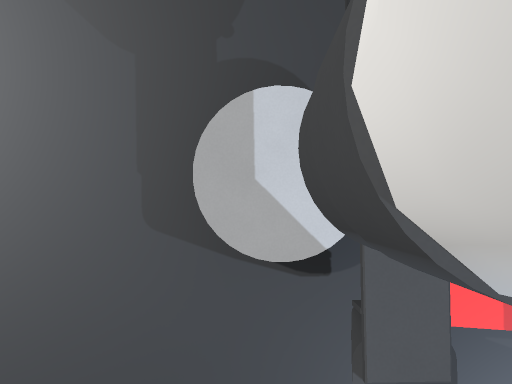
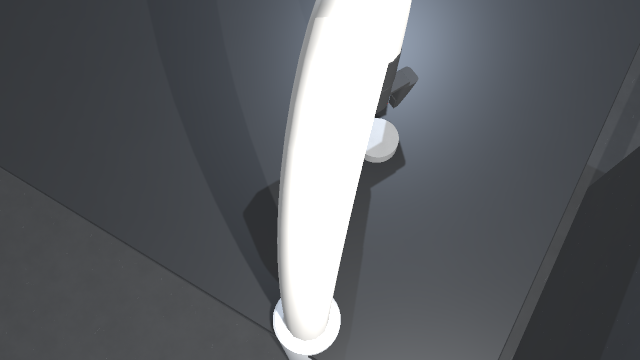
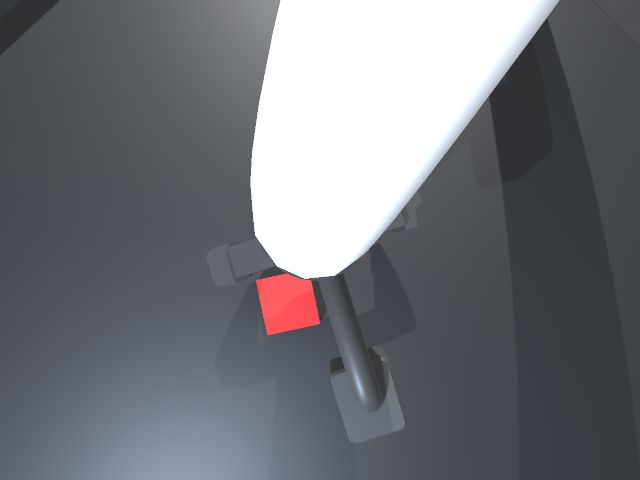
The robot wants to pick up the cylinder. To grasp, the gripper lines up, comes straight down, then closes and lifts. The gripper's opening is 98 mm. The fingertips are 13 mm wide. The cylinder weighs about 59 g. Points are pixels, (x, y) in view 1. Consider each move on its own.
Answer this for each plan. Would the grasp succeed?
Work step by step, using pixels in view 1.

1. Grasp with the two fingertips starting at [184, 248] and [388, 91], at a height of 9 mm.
Way in: clear.
The fingers overlap it by 11 mm from their tips.
Width at the pads: 64 mm
Once gripped, the pads press on it head-on.
Weight: about 59 g
Center of mass: [280, 174], 0 mm horizontally from the middle of where it's gripped
The pads can hold that.
Answer: Yes.

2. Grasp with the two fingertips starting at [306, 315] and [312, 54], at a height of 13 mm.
Way in: clear.
The fingers overlap it by 7 mm from their tips.
Width at the pads: 63 mm
Once gripped, the pads press on it about 10° from head-on.
Weight: about 59 g
Center of mass: [280, 174], 11 mm horizontally from the middle of where it's gripped
The pads can hold that.
Answer: Yes.
